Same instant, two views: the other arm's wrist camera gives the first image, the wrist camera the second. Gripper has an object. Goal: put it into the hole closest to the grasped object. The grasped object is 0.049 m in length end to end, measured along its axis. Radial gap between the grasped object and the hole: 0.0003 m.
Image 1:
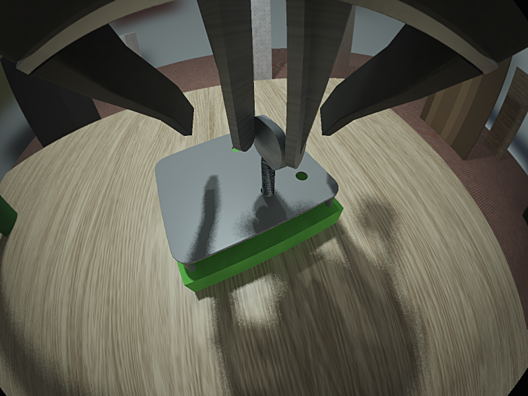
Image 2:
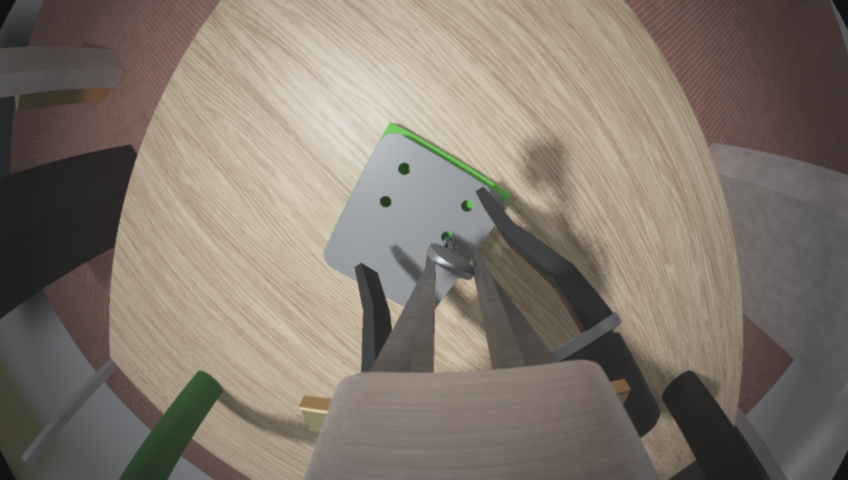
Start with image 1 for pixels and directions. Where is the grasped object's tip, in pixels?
[268, 192]

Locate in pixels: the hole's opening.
[267, 190]

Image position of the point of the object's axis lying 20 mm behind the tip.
[268, 168]

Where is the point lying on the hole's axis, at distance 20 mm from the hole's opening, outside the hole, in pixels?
[267, 167]

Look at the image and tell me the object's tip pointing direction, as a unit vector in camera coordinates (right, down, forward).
[0.04, 0.66, 0.75]

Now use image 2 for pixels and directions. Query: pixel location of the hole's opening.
[446, 237]

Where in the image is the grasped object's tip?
[449, 241]

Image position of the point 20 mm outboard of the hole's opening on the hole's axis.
[447, 247]

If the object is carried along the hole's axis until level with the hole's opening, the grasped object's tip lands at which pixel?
[449, 240]

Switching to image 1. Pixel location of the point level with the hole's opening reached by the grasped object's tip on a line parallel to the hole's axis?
[268, 194]

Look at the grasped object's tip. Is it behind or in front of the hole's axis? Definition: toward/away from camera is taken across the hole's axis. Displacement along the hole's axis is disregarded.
In front

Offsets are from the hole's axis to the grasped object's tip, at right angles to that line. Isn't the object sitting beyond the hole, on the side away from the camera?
No

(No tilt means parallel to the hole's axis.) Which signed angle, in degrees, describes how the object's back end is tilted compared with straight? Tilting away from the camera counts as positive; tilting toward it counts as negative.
+2°

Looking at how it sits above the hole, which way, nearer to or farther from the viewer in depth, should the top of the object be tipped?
Toward the viewer

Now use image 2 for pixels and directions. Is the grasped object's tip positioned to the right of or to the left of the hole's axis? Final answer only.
Right
